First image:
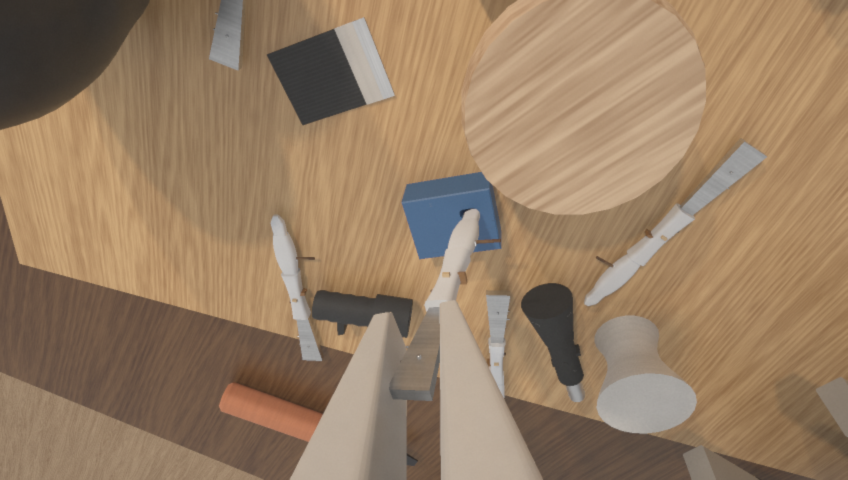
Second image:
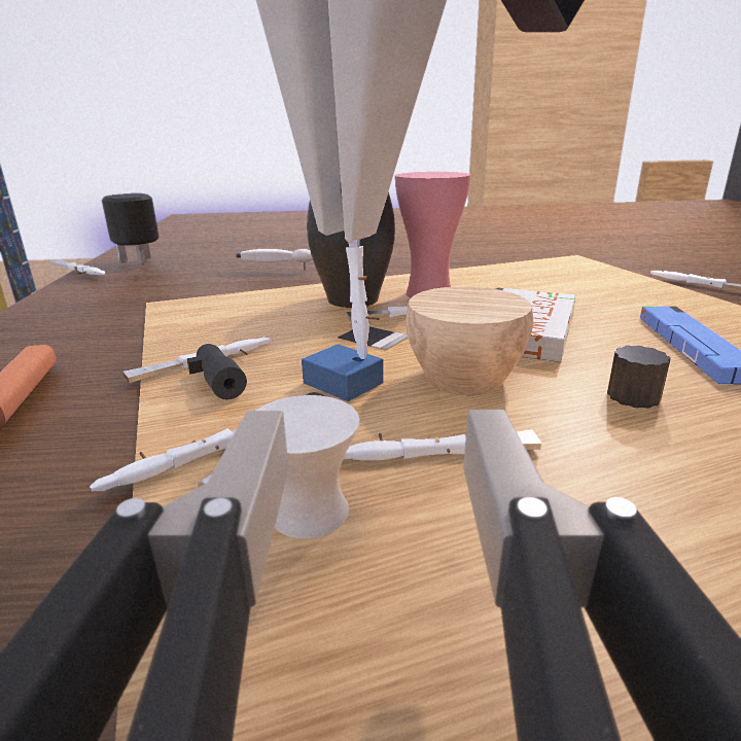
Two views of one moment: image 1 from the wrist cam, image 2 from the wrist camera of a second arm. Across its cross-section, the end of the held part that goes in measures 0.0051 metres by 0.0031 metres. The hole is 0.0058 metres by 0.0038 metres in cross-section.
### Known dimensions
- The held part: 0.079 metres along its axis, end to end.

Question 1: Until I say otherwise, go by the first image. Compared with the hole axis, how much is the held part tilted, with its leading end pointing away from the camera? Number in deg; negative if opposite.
2

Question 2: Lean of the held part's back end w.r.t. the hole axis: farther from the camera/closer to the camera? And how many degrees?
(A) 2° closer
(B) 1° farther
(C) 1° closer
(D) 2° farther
A

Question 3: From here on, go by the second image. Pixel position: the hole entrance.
(357, 359)

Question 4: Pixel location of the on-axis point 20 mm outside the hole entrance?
(356, 319)

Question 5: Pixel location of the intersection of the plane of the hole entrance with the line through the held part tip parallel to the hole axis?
(362, 359)

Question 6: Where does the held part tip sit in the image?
(362, 358)

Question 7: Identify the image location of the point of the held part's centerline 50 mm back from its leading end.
(354, 251)

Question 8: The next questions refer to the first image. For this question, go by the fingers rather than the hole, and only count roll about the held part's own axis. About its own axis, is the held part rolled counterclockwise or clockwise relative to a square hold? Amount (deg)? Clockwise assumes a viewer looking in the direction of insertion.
Clockwise, 1°

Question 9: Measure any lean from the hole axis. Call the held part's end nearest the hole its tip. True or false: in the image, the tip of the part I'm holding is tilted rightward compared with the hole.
True

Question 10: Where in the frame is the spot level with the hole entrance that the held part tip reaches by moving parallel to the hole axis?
(473, 209)

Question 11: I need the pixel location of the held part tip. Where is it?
(473, 210)

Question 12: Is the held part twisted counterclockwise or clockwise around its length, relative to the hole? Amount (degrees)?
0°

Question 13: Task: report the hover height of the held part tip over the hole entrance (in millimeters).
0.5 mm

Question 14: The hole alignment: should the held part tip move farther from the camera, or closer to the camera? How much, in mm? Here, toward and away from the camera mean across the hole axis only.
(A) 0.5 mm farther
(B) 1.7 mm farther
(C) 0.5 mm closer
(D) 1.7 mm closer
B

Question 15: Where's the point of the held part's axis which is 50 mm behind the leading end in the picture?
(440, 305)

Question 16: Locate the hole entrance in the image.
(468, 213)
